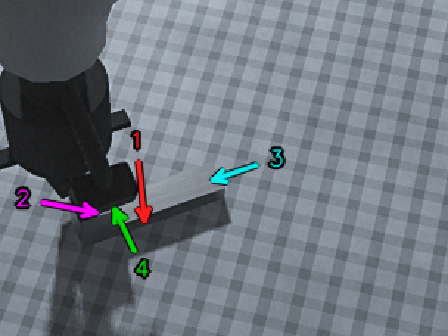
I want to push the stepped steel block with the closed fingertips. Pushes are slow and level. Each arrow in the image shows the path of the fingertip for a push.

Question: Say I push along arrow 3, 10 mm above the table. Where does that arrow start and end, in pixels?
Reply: From [256, 165] to [213, 179]

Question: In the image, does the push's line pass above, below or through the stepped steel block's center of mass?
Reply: Through it

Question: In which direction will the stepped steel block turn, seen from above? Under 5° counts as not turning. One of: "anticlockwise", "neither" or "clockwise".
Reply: neither
